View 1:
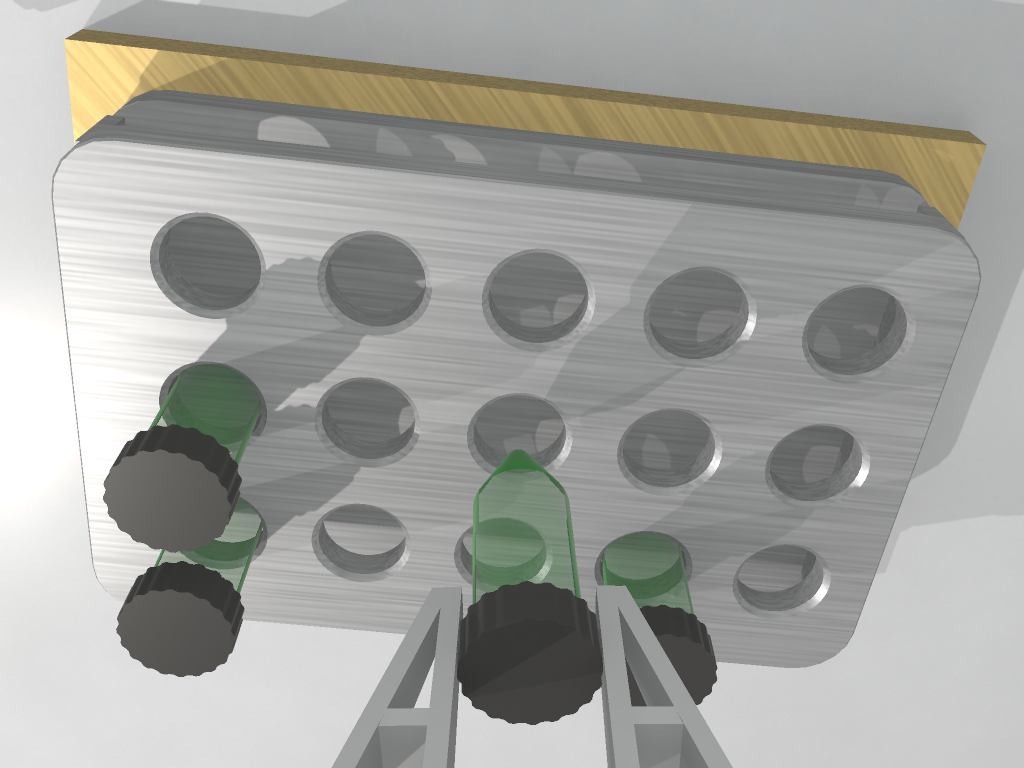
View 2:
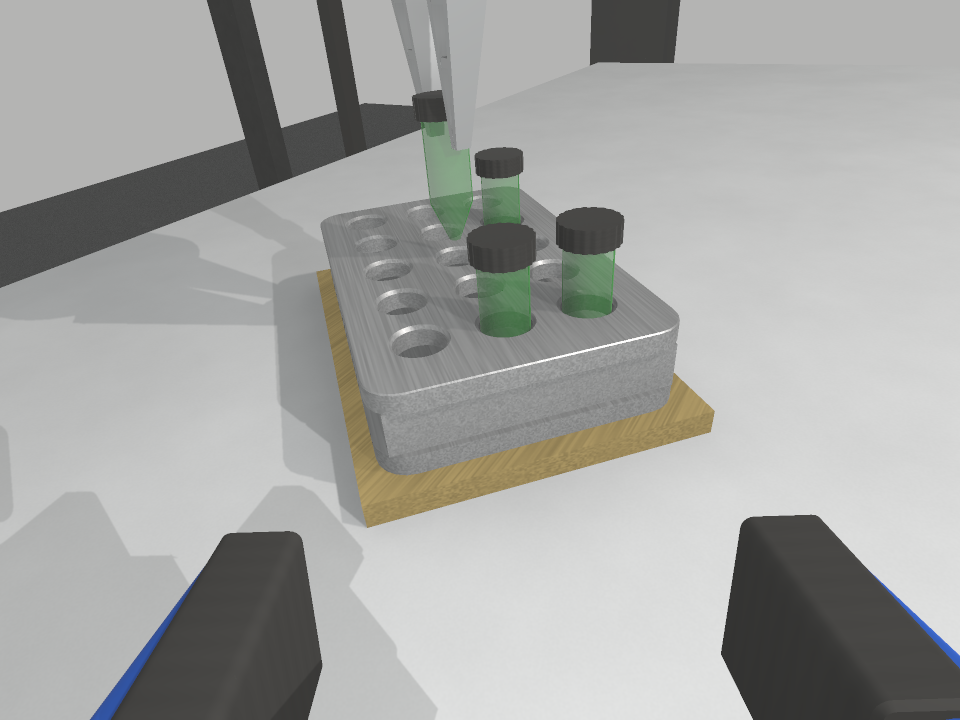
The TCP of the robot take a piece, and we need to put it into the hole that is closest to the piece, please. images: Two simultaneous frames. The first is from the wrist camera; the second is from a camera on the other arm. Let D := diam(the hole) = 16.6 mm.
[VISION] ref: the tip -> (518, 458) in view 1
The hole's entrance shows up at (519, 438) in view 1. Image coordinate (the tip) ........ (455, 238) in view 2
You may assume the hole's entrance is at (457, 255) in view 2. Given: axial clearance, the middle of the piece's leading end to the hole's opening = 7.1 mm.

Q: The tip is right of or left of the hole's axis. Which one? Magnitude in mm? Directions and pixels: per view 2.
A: 0.3 mm left
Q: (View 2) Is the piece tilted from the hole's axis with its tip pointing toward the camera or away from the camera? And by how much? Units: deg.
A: 2° toward
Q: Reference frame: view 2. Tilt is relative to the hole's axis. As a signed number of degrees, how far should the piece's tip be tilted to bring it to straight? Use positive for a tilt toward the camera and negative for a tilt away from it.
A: -2°
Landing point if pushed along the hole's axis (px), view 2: (457, 256)
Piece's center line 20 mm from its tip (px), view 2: (450, 184)
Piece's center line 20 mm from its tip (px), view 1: (522, 532)
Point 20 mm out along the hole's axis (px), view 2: (452, 204)
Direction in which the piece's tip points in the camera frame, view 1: [-0.03, -0.51, 0.86]
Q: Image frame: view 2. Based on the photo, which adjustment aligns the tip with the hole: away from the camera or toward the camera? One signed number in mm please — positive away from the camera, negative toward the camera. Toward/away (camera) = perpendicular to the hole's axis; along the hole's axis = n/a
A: 0.4
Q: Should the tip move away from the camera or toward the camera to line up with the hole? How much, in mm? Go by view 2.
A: 0.4 mm away
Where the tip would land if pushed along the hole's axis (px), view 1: (518, 436)
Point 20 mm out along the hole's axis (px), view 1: (519, 506)
